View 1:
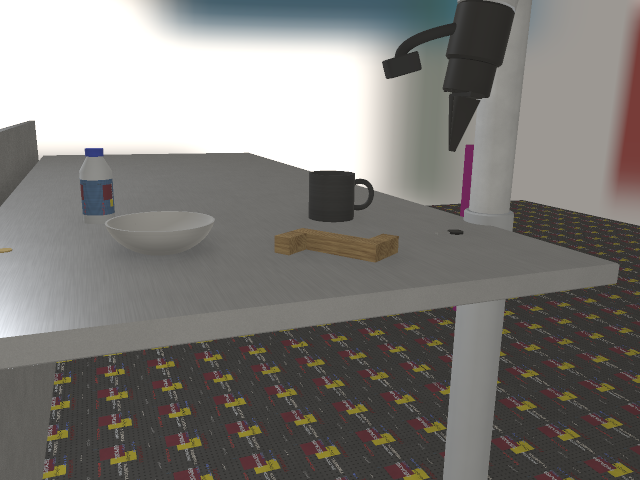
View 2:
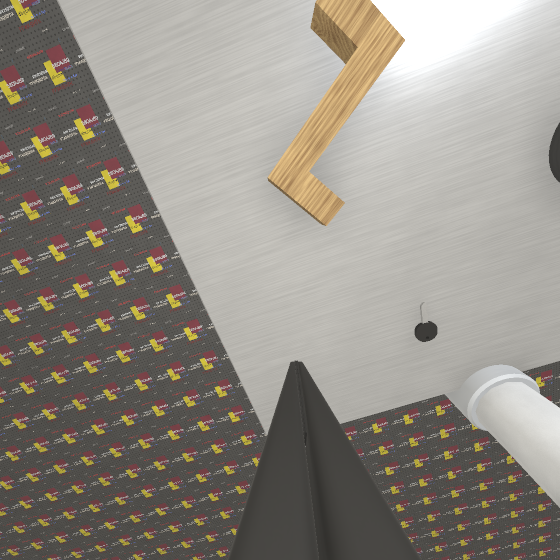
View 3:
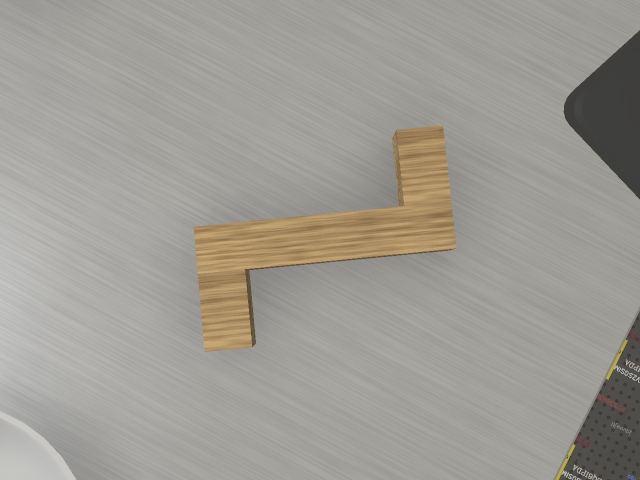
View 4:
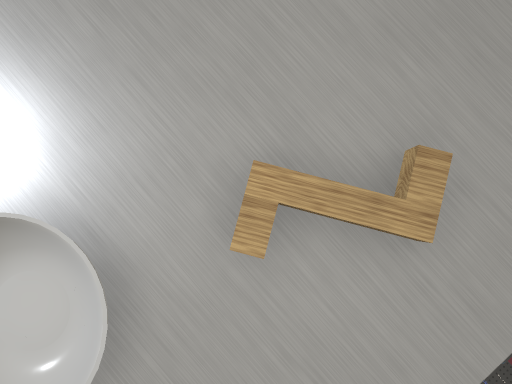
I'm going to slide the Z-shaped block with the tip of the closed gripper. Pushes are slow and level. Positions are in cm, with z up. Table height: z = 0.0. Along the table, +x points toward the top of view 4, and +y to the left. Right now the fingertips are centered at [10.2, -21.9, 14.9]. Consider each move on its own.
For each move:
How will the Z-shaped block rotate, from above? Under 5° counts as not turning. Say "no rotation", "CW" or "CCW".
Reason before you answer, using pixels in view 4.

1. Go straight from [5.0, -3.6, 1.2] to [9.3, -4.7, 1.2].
Center of mass: [338, 201]
Path: [294, 243] to [309, 186]
Looking along the push, its line passes 2.4 cm left of the center of mass.
Pushing on the left turns it clockwise.
Answer: CW

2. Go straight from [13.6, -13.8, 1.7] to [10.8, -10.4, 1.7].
Center of mass: [338, 201]
Path: [428, 129] to [385, 165]
Looking along the push, its line passes 0.1 cm left of the center of mass.
That leaves almost no lever to turn it.
Answer: no rotation

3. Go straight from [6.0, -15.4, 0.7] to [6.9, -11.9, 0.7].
Center of mass: [338, 201]
Path: [446, 229] to [401, 217]
Looking along the push, its line passes 0.1 cm right of the center of mass.
That leaves almost no lever to turn it.
Answer: no rotation

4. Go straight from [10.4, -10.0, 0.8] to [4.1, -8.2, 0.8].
Center of mass: [338, 201]
Path: [376, 172] to [354, 254]
Looking along the push, its line passes 2.3 cm left of the center of mass.
Pushing on the left turns it clockwise.
Answer: CW

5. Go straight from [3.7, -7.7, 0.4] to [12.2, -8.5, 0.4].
Center of mass: [338, 201]
Path: [346, 258] to [355, 150]
Looking along the push, its line passes 1.2 cm right of the center of mass.
Pushing on the right turns it counterclockwise.
Answer: CCW

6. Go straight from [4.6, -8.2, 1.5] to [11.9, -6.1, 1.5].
Center of mass: [338, 201]
Path: [357, 248] to [327, 152]
Looking along the push, its line passes 0.2 cm right of the center of mass.
The fingertip meets that side 31° from head-on, so it slides along it, and the force ends up right of the center of mass.
That turns it counterclockwise.
Answer: CCW
